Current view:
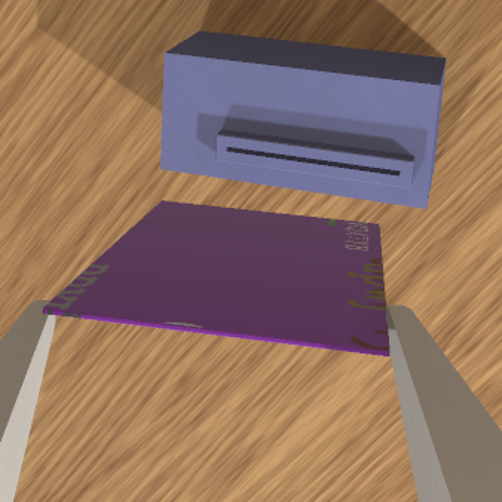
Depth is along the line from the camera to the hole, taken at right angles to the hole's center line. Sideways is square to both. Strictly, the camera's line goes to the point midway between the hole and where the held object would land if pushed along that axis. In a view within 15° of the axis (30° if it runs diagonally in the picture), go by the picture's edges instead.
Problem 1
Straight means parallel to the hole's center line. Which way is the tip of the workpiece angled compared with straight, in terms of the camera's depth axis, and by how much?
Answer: Away from the camera, 13°
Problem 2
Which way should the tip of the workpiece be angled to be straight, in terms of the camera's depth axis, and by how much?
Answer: Toward the camera, 13°
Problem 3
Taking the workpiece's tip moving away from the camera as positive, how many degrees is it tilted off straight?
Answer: 13°
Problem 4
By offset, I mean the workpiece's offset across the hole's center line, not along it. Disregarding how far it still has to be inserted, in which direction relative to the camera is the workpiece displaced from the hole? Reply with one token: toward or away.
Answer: toward
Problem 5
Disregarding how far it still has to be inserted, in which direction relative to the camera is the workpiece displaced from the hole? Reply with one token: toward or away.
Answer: toward
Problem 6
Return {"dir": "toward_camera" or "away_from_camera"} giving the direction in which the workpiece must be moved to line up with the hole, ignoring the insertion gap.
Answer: {"dir": "away_from_camera"}
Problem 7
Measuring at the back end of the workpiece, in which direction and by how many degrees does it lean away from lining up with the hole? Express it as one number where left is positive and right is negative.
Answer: -2°
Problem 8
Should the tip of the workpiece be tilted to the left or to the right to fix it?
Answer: The tip should be tilted to the right.
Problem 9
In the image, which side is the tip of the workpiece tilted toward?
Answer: Left
